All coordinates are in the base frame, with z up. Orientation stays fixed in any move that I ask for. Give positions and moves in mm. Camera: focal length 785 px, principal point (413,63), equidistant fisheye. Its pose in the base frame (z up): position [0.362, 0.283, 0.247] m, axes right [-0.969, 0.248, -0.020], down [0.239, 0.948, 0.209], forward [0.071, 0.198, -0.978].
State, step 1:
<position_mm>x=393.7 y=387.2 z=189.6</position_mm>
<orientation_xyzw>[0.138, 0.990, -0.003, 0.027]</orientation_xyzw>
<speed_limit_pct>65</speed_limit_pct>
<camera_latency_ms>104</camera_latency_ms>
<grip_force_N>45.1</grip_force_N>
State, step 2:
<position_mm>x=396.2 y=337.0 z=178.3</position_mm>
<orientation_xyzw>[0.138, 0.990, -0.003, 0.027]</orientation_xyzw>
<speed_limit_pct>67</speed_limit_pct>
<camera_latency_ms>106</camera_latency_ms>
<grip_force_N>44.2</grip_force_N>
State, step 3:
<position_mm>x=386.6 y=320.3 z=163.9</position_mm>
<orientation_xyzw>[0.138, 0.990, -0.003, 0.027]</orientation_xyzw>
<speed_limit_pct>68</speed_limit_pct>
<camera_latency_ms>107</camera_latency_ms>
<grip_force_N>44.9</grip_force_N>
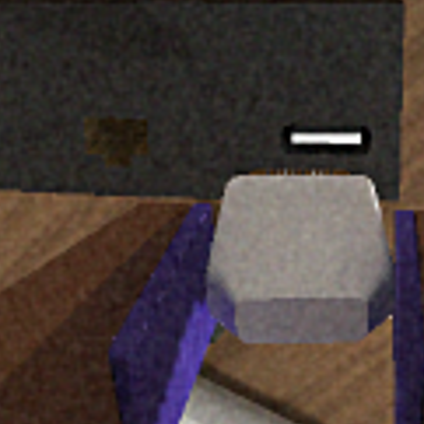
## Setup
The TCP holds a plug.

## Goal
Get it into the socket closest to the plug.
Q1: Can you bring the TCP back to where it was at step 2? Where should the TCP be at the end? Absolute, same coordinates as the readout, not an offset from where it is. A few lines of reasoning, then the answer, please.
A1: Now at x=386.6 y=320.3 z=163.9
Move by x=9.6 y=16.7 z=14.4
x: 386.6 + 9.6 = 396.2
y: 320.3 + 16.7 = 337.0
z: 163.9 + 14.4 = 178.3
Answer: x=396.2 y=337.0 z=178.3

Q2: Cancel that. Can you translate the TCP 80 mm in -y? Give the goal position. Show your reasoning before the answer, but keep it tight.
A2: Now at x=386.6 y=320.3 z=163.9
Move by x=0.0 y=-80.0 z=0.0
x: 386.6 + 0.0 = 386.6
y: 320.3 - 80.0 = 240.3
z: 163.9 + 0.0 = 163.9
Answer: x=386.6 y=240.3 z=163.9

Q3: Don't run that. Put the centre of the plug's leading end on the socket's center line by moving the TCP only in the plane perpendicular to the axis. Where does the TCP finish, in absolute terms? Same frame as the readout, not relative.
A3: x=383.4 y=321.4 z=163.6
